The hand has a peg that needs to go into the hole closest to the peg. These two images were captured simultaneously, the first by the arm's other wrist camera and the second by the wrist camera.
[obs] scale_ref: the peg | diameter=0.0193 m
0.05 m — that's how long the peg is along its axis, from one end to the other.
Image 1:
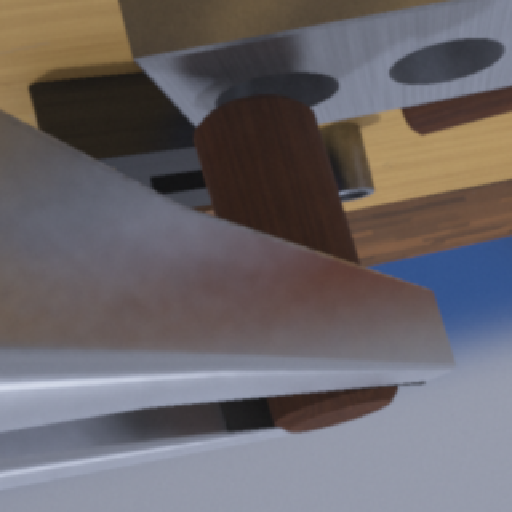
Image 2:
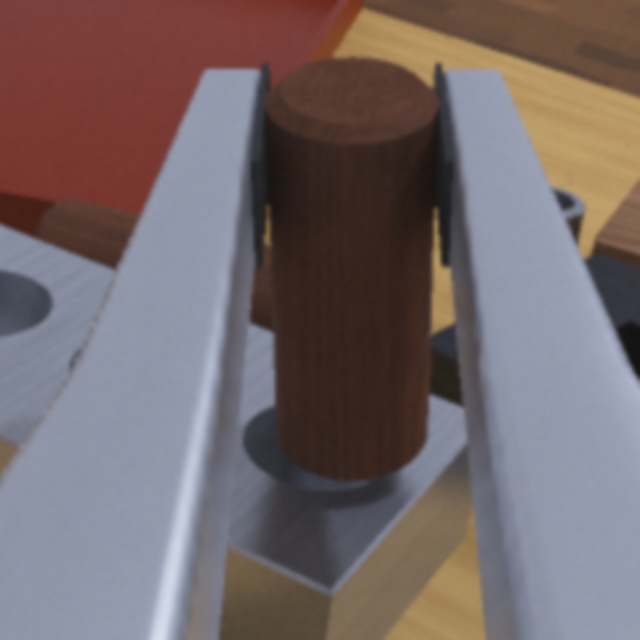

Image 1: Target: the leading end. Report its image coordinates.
(253, 120)

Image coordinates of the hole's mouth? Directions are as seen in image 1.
(278, 95)

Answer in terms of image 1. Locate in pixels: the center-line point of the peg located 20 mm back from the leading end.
(287, 235)

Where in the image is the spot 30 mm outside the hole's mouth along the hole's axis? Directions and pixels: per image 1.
(323, 276)

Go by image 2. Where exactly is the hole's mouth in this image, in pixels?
(318, 443)

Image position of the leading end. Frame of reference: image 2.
(352, 438)

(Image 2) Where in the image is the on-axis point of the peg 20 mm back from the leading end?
(352, 309)

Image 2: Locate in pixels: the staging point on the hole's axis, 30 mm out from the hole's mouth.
(346, 237)

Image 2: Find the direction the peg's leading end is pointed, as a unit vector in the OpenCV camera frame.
[0.00, 0.87, 0.48]

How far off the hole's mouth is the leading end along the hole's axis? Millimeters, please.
3 mm

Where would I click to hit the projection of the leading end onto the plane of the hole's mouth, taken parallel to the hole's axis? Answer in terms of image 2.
(348, 459)

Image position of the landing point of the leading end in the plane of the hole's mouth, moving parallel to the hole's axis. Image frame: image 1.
(248, 100)

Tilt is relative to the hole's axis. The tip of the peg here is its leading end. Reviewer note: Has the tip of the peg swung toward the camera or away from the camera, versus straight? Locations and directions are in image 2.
The tip has swung 7° away from the camera.

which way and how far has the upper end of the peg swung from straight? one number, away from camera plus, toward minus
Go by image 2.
-7°

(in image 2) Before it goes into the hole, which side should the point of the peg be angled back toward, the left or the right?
It should be angled back toward the left.

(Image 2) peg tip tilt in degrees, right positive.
7

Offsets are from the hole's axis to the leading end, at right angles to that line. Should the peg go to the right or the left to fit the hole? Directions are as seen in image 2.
It should go to the left.

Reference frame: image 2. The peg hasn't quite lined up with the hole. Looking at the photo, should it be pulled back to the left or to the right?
It should be pulled back to the left.

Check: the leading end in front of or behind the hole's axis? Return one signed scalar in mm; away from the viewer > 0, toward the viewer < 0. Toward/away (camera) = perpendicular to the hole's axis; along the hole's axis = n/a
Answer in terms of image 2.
-2

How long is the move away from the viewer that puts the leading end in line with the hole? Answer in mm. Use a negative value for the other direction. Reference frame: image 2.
+2

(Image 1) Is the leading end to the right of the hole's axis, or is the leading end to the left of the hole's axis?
Left

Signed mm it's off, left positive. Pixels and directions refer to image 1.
5 mm

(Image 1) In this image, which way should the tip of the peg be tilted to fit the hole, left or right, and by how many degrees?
Right, 2 degrees

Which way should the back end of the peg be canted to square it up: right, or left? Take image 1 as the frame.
It should be canted left.

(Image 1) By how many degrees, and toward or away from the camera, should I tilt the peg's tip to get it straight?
9 degrees, toward the camera.

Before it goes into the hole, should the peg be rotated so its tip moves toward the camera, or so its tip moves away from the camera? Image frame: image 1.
It should be rotated so its tip moves toward the camera.
